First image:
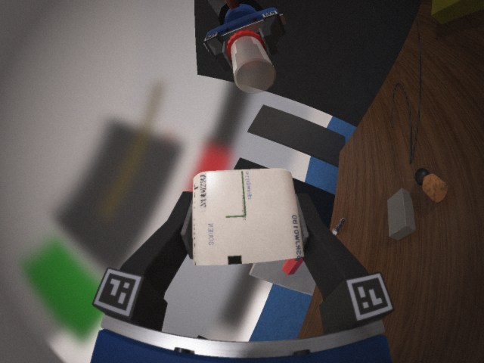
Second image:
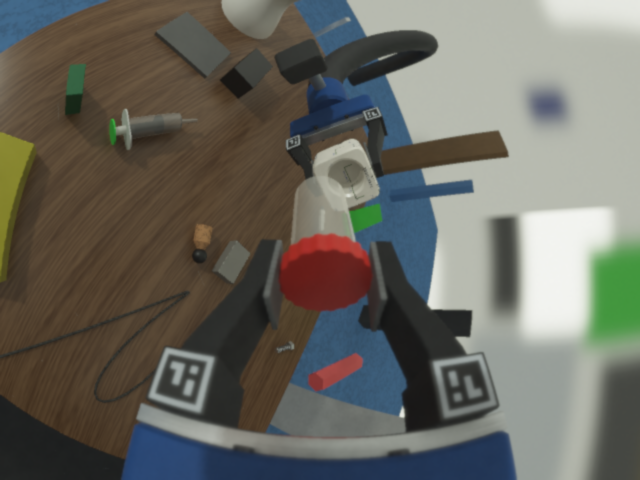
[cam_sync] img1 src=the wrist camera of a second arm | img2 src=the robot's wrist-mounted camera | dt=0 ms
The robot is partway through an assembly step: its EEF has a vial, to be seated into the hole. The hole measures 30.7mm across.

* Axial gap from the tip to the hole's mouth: 69.0 mm
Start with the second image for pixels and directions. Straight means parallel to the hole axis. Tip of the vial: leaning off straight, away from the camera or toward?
Toward
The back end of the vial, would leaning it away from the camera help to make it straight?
No
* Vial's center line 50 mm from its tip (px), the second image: (324, 258)
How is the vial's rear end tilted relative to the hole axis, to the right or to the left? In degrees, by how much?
Right, 3 deg
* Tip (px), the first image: (255, 77)
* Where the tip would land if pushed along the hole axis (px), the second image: (322, 165)
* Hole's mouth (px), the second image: (346, 178)
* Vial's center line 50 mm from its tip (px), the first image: (247, 52)
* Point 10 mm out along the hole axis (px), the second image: (347, 182)
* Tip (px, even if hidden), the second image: (319, 197)
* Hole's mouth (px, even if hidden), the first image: (241, 186)
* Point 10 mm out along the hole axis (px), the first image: (239, 169)
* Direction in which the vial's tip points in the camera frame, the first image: [0.08, 0.85, -0.51]
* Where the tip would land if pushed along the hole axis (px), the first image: (271, 170)
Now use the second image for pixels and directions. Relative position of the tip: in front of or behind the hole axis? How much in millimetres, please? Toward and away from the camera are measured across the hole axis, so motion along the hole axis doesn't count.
In front, 12.8 mm
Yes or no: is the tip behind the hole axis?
No
